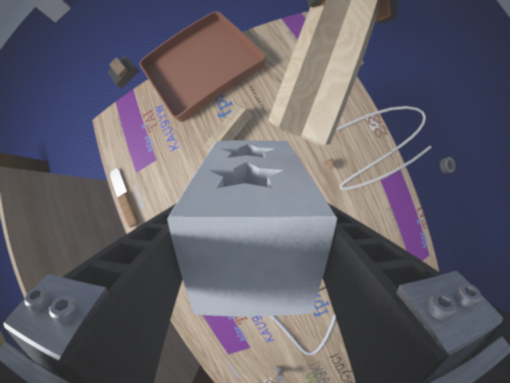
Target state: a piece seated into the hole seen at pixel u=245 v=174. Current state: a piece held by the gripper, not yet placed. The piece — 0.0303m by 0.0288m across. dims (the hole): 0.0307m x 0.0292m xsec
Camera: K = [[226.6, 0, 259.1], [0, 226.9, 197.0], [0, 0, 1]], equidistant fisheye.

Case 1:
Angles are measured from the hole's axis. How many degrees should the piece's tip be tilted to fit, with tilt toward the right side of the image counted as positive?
18°
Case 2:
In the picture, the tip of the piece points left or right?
left
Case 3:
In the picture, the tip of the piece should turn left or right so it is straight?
right
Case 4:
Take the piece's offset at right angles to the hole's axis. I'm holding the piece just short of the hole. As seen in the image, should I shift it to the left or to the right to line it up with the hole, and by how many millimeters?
To the left, 21.5 mm
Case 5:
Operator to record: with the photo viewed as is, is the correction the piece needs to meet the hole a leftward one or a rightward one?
Leftward
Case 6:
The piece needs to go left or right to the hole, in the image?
Left
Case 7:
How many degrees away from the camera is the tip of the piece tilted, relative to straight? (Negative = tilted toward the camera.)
-4°
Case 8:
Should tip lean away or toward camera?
away
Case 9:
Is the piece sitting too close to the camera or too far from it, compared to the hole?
Too far
